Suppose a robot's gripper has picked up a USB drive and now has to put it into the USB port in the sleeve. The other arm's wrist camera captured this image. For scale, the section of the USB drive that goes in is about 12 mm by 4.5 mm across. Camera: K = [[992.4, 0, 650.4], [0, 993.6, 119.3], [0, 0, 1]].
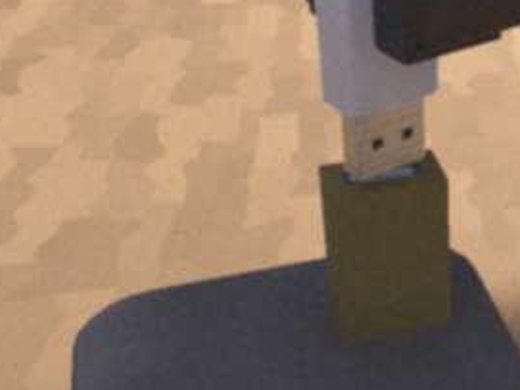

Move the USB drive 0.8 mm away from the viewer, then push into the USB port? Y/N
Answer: No. Twist the USB drive 21° clockwise, as seen from its tail end. Then make that move, and push it straight in.
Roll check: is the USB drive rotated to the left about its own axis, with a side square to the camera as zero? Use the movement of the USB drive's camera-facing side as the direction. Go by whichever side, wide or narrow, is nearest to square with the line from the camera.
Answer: no
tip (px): (385, 164)
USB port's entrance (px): (383, 172)
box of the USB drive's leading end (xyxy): [344, 147, 426, 183]
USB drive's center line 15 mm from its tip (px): (381, 78)
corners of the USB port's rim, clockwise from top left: (340, 171), (418, 159), (425, 173), (346, 185)
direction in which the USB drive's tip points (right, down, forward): [-0.08, 0.88, 0.46]
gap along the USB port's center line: 1.7 mm
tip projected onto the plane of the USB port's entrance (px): (386, 174)
